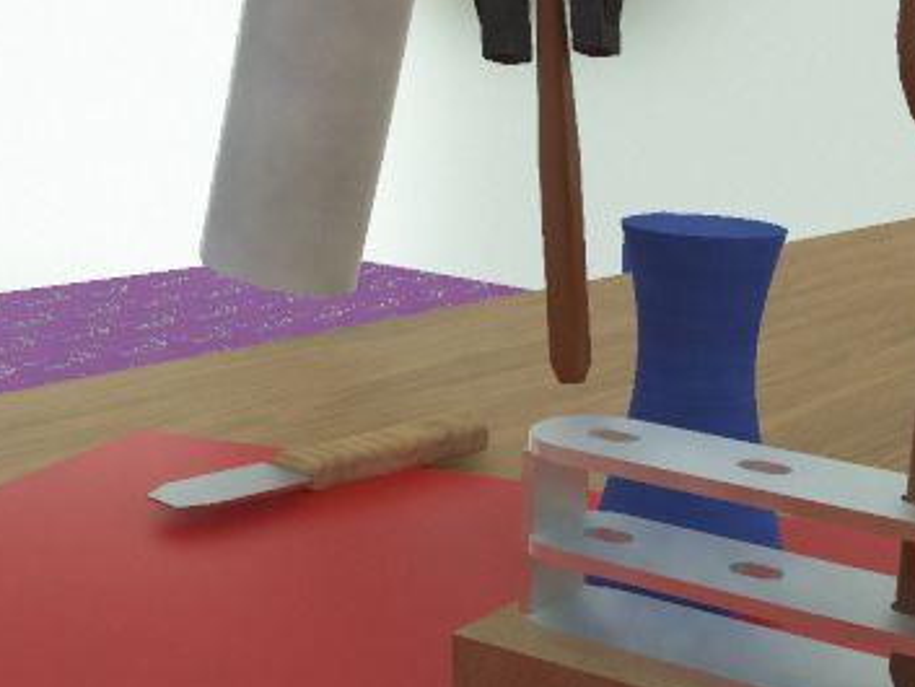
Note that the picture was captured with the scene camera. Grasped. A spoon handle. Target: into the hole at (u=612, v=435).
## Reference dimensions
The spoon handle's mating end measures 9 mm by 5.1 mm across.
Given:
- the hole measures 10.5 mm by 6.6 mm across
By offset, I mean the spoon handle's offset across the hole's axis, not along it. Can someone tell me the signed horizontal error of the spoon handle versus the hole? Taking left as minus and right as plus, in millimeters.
-8.2 mm
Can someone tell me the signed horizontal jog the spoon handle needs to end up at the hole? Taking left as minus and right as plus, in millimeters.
+8.2 mm
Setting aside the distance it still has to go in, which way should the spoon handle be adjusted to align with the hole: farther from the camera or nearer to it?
Nearer
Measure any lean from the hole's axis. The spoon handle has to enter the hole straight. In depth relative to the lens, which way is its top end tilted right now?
Away from the lens
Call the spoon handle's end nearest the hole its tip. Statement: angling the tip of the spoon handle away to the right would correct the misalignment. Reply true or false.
false
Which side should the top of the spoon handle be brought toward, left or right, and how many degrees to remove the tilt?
Right, 5°
